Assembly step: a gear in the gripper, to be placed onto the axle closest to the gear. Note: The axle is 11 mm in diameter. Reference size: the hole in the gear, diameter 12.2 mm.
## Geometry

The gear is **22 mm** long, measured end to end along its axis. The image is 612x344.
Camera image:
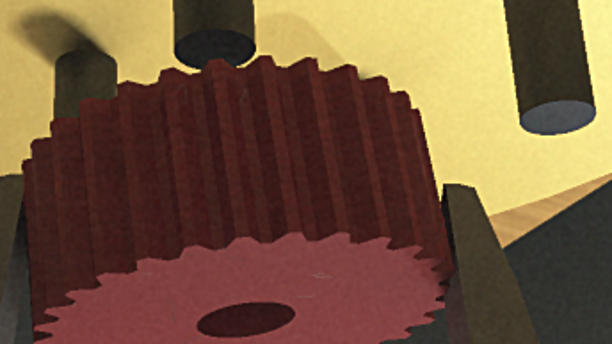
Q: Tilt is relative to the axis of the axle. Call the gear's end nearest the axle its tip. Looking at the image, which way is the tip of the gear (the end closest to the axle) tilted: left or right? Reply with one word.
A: left

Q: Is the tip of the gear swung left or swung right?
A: It's swung left.

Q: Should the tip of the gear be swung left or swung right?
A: It should be swung right.
